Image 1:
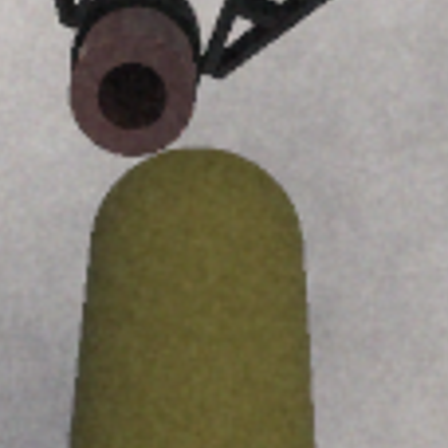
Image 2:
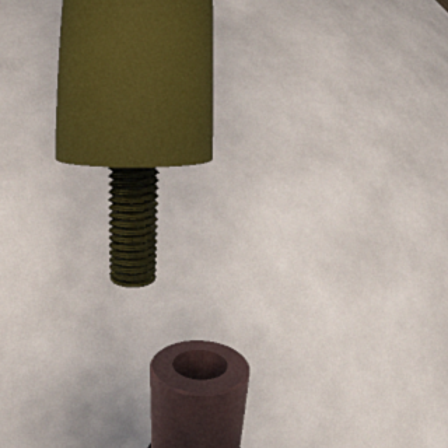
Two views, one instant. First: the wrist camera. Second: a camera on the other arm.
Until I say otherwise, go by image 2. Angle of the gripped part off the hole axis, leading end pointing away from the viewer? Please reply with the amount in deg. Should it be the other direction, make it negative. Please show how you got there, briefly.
If it were straight, the gripped part would be seen about 68° from end-on
It's seen about 67° from end-on
Its tail end leans 68 - 67 = 1° toward the viewer, so its leading end points away from the viewer
=> 1
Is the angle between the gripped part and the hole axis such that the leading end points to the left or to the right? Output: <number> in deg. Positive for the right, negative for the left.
-2
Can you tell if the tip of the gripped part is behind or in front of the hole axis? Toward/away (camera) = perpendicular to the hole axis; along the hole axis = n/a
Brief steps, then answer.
Image 2: leading end at [132, 279], hole at [200, 364]
Image 1: leading end at [197, 196], hole at [132, 96]
Let g be the gap along the axis, d the offset away from image 2's camera, and s the offset to the right in image 2
s ≈ -11.4 mm
In image 2 it looks 13.7 mm out along the axis: 0.84 g + 0.54 d + 0.05 s = 13.7
In image 1 it looks 11.5 mm out along the axis: 0.24 g + 0.95 d - 0.2 s = 11.5
Solving: g = 12.8 mm, d = 6.5 mm
=> Behind
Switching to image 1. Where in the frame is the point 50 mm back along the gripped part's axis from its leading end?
[194, 356]
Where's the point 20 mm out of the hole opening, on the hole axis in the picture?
[127, 135]
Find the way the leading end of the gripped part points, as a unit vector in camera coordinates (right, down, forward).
[0.07, -0.32, 0.94]
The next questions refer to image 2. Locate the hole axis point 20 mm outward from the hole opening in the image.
[205, 251]
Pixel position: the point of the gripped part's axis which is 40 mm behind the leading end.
[136, 33]
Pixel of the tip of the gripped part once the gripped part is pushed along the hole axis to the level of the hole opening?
[135, 344]
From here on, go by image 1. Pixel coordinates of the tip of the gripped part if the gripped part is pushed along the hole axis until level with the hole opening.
[196, 167]
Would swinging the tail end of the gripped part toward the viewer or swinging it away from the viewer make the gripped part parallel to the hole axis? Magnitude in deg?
Away, 1°
